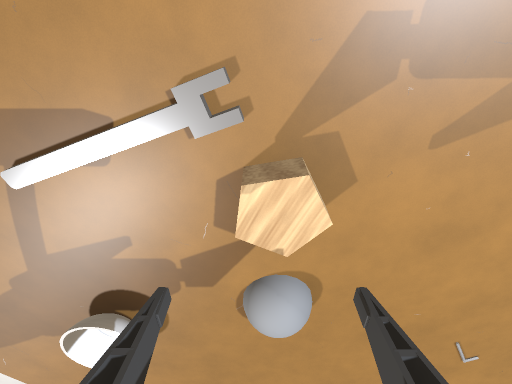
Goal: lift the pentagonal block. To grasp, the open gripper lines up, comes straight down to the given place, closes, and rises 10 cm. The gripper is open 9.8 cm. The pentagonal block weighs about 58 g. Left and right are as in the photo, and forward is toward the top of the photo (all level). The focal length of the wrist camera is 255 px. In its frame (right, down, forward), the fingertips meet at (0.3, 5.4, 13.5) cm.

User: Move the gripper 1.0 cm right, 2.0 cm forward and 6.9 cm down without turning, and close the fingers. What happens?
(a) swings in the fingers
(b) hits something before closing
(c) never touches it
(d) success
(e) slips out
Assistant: d

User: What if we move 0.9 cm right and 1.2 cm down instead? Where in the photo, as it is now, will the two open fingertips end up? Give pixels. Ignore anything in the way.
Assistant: (192, 274) and (363, 274)

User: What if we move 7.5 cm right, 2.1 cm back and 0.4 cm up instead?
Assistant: (308, 325) and (485, 326)
